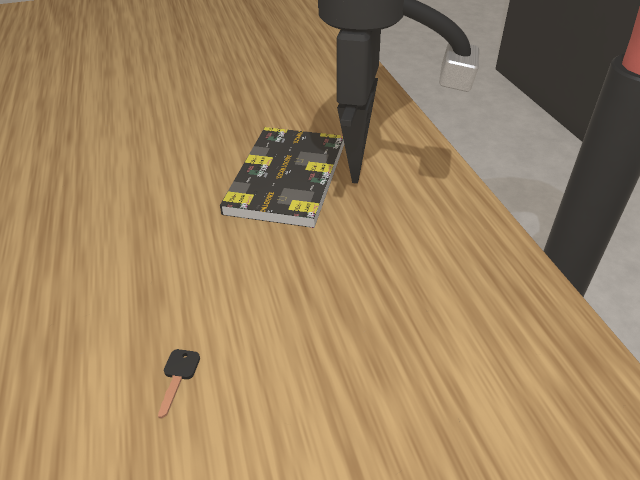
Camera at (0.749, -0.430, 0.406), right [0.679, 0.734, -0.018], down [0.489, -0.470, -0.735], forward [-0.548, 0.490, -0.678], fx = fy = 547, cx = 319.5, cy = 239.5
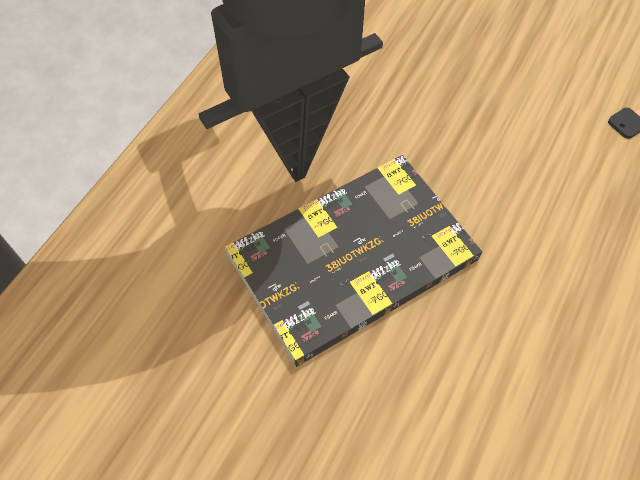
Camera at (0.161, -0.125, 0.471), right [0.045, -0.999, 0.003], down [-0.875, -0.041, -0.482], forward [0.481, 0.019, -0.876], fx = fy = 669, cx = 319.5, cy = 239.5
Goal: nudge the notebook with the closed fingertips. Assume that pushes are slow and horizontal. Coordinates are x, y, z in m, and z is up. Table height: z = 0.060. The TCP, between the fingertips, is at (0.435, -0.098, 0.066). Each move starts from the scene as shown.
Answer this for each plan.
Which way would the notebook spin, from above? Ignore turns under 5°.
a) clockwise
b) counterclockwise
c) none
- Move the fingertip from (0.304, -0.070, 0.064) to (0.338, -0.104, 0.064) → c
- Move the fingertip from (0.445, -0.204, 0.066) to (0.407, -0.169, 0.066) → c
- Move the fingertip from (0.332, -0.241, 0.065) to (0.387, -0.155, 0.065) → b
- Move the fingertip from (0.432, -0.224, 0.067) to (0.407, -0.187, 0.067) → c
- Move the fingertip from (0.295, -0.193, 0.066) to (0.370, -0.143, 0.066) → c
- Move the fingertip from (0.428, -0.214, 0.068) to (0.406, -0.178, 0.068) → c
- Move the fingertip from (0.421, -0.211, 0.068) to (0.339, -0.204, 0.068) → a
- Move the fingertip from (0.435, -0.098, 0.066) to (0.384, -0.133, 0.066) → c
